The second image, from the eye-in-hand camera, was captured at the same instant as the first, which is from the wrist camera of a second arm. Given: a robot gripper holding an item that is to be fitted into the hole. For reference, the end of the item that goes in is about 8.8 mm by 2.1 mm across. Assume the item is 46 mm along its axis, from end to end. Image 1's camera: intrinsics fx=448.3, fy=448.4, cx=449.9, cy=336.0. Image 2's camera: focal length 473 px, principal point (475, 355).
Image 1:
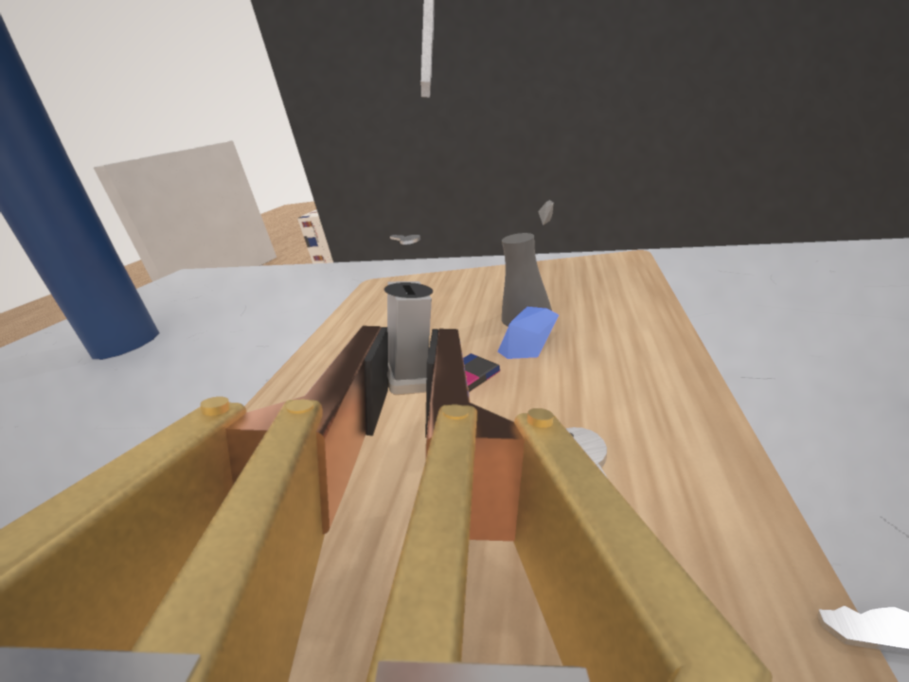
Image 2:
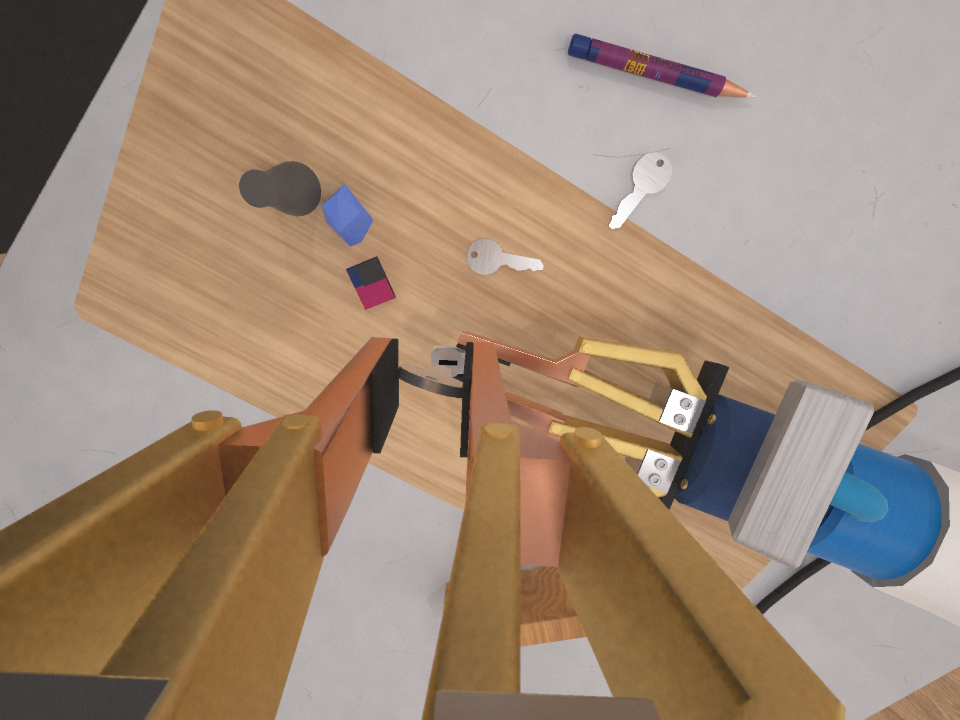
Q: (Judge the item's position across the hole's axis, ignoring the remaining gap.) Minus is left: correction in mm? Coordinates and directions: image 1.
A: -3 mm
